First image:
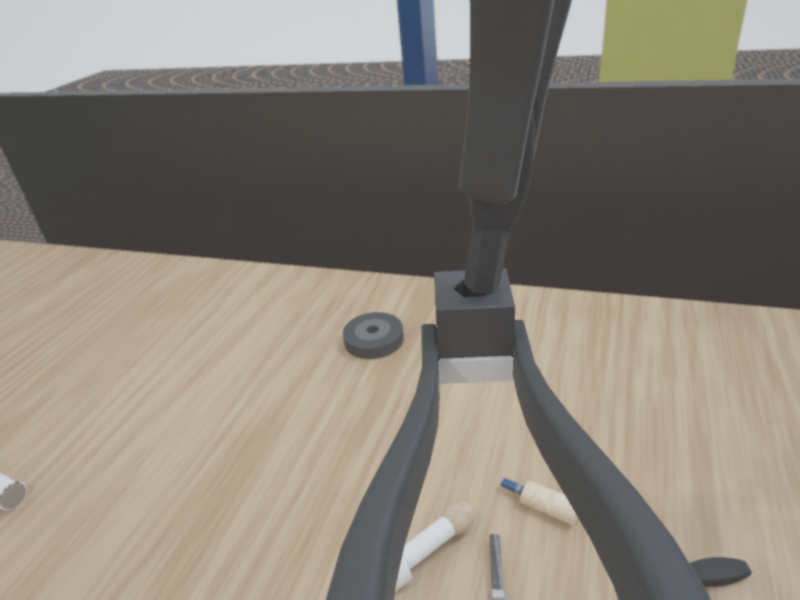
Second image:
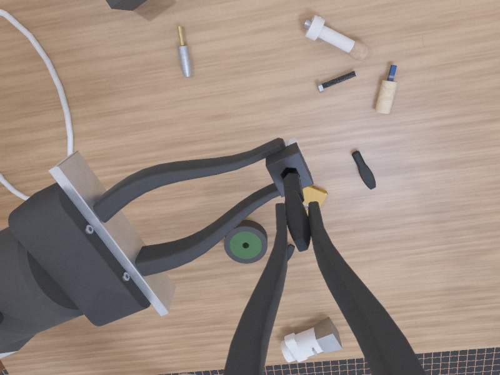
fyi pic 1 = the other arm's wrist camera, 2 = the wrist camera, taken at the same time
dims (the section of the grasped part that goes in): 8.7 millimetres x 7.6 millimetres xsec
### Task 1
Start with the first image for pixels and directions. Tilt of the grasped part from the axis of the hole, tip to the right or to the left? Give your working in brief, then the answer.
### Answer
Tip at (481, 284)
20 mm back along its center line: (493, 211)
If it were straight, that would be at (482, 209)
The difference has a component of 11.4 px to the right
At about 4.53 px/mm, that's 11.4 / 4.53 = 2.5 mm
Its rear end leans asin(2.5 / 20) = 7° that way, so its tip points to the left
Final answer: Left
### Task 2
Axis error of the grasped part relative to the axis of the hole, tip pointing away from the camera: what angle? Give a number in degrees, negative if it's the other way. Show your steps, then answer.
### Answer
Tip at (481, 284)
20 mm back along its center line: (493, 211)
If it were straight, that would be at (482, 209)
The difference has a component of 1.5 px nearer to the camera
At about 1.93 px/mm, that's 1.5 / 1.93 = 0.8 mm
Its rear end leans asin(0.8 / 20) = 2° that way, so its tip points further from the camera
Final answer: 2
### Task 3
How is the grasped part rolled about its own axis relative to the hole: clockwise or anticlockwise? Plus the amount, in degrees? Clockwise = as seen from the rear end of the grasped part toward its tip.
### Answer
Clockwise, 2°
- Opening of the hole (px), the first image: (472, 287)
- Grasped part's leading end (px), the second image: (291, 179)
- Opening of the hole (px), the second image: (290, 175)
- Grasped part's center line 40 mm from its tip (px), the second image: (299, 233)
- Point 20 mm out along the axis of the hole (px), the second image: (293, 193)
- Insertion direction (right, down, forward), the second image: [0.03, -0.43, 0.90]
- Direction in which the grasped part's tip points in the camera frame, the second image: [0.02, -0.54, 0.84]
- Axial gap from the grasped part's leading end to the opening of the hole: 0.7 mm
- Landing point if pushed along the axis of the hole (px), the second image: (291, 179)
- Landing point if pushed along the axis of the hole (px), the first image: (481, 287)
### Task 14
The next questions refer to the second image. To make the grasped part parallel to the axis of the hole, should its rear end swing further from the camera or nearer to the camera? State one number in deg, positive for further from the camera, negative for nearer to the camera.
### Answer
-8
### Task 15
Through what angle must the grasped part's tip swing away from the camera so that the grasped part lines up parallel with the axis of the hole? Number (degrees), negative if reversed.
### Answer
8
